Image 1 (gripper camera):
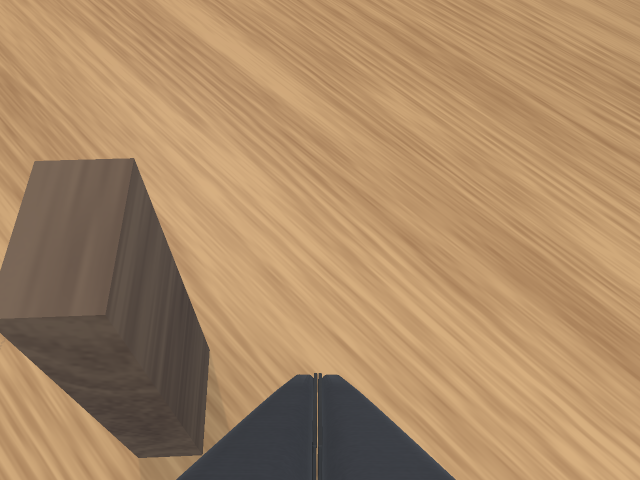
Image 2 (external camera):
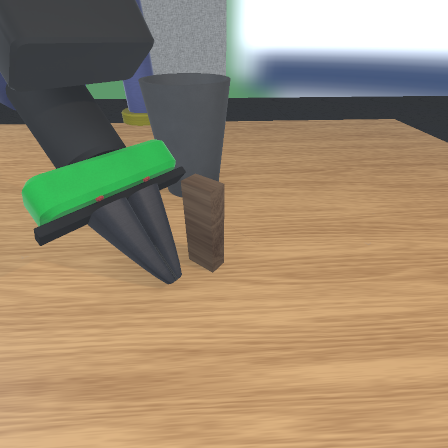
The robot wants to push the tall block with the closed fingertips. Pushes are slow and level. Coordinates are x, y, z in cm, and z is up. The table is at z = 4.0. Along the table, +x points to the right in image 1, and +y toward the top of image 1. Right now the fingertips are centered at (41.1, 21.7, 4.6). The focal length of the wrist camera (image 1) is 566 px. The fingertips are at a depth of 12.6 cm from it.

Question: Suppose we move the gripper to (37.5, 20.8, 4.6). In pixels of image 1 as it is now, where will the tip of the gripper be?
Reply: (152, 425)

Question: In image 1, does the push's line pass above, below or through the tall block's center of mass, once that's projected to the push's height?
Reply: Below it

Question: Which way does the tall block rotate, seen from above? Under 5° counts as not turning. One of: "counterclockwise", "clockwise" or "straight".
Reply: clockwise

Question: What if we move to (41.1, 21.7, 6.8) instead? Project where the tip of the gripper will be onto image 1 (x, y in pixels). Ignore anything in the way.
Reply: (318, 348)

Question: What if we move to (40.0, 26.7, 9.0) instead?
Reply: (269, 79)

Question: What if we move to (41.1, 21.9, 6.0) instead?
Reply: (317, 352)
